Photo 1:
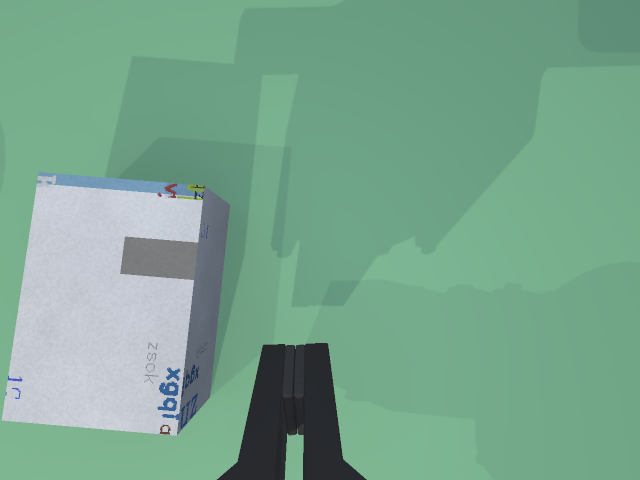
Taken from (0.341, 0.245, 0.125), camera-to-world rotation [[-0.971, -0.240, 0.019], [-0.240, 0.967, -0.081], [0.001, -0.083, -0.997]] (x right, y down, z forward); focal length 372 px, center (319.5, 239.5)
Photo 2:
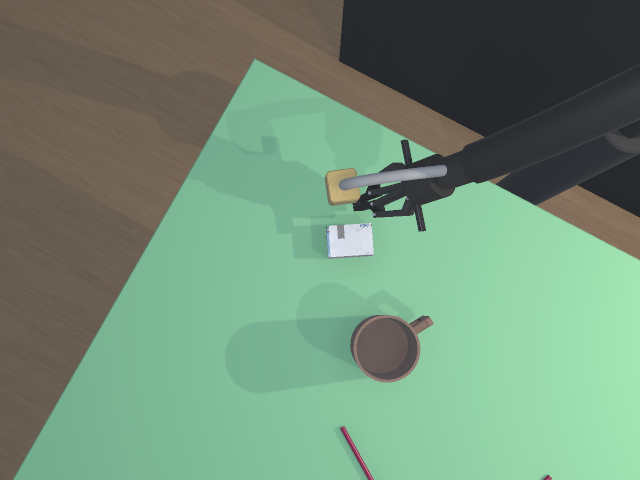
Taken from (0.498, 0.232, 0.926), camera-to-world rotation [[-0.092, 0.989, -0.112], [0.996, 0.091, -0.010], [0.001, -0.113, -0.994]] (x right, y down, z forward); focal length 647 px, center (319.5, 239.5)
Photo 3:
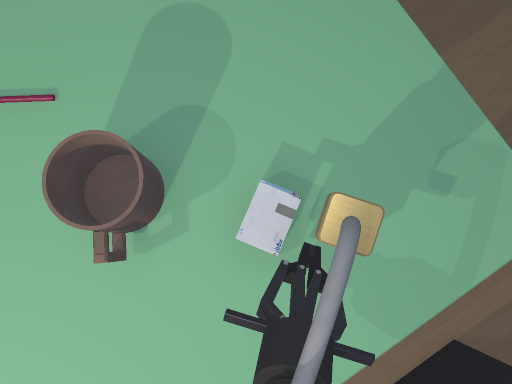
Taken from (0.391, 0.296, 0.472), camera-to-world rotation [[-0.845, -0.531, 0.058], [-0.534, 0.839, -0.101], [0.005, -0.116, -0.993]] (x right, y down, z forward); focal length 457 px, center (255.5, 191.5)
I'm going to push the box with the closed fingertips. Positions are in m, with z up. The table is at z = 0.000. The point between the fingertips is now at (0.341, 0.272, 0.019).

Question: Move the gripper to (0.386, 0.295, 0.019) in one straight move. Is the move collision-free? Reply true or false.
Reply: false

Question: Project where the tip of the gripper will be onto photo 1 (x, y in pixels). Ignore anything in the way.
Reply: (118, 410)

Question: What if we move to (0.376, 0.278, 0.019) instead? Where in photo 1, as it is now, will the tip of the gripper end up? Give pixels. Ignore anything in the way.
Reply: (169, 355)
